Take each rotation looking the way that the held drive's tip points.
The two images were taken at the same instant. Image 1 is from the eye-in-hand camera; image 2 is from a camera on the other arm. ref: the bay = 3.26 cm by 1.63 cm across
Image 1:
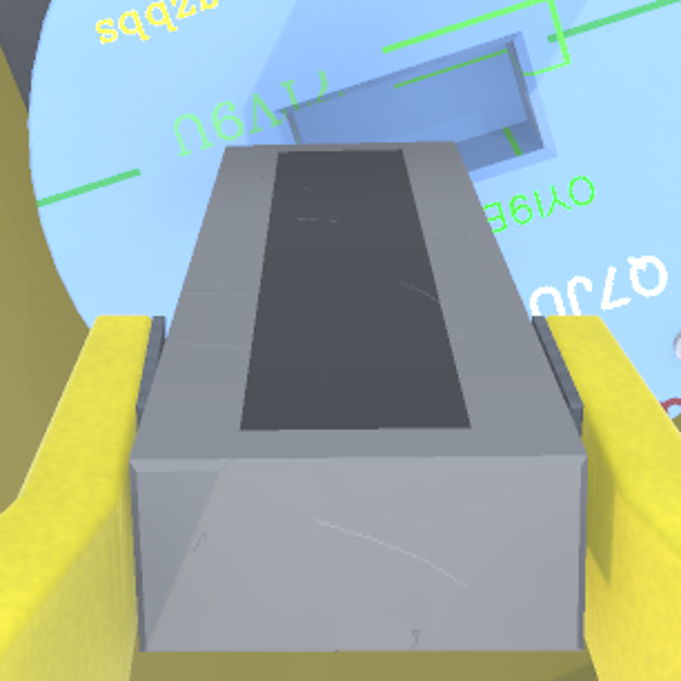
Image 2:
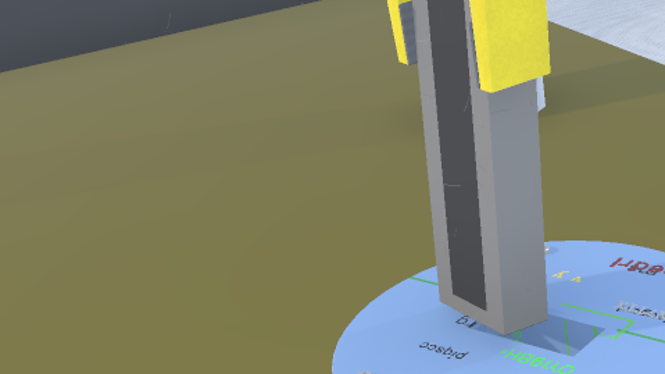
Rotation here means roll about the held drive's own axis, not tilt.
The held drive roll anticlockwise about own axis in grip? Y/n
Yes

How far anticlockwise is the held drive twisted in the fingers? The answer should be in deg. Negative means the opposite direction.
2
